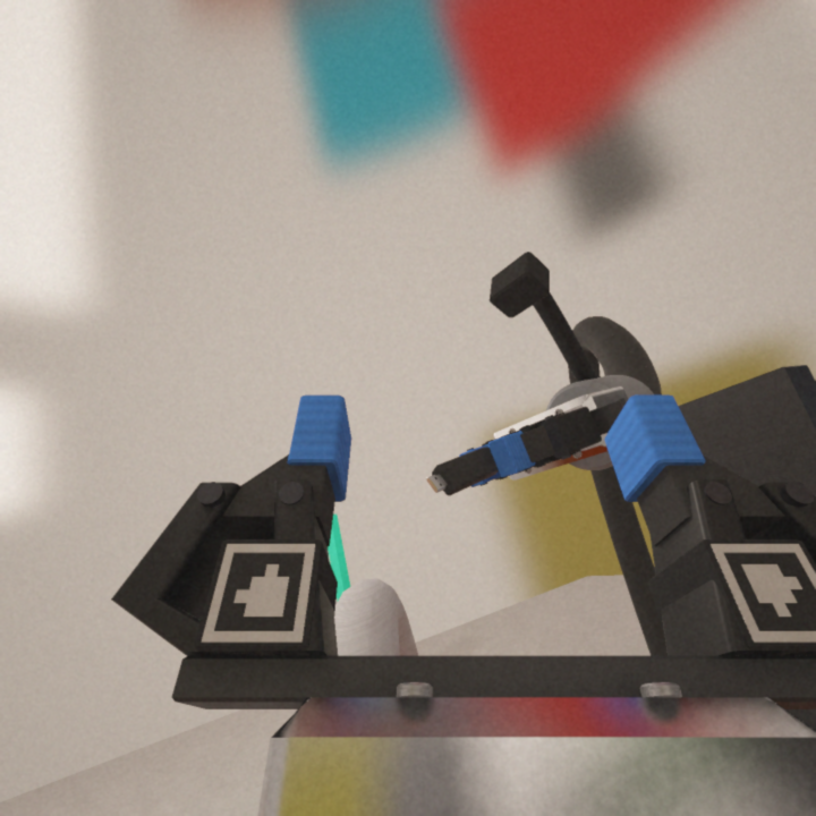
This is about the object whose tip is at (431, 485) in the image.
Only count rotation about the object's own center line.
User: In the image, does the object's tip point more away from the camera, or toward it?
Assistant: Toward
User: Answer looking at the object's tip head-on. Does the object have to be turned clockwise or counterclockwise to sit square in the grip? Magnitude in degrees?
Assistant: Clockwise, 22.6°
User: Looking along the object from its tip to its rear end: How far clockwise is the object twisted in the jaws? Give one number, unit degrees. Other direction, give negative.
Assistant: -22.6
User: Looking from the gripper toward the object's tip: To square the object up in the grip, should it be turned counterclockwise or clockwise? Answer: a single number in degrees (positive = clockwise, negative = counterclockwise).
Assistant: -22.6
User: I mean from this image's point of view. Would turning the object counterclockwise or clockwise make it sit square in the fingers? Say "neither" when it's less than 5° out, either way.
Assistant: Clockwise
